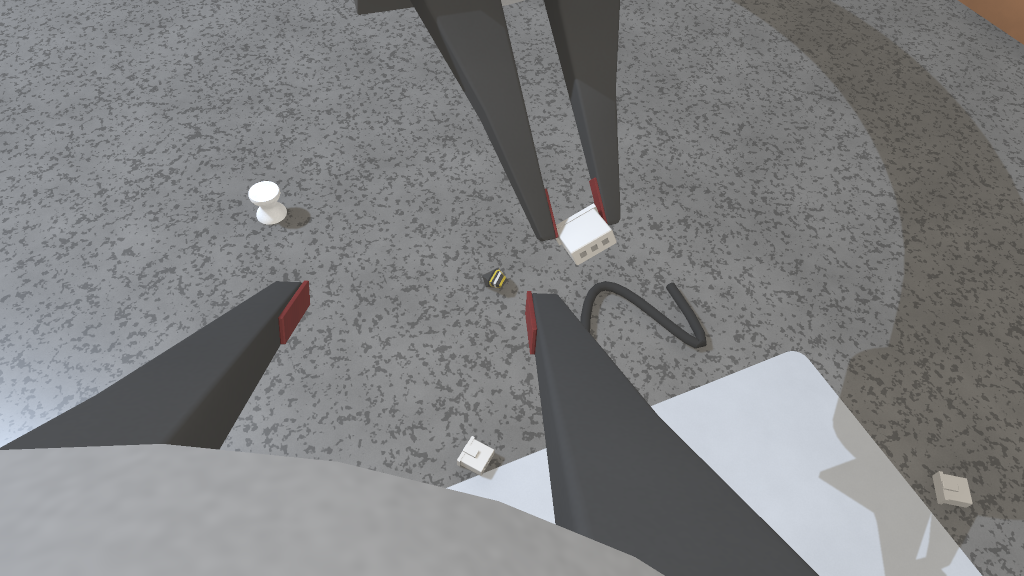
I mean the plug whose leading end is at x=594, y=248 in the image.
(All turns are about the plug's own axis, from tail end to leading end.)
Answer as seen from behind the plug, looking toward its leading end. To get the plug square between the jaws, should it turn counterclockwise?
Yes
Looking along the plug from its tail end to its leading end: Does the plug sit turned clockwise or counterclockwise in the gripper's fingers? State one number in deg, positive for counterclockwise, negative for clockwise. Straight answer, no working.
-21
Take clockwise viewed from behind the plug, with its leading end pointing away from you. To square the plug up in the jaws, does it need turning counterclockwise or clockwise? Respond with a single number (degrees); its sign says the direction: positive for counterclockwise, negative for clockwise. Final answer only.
21
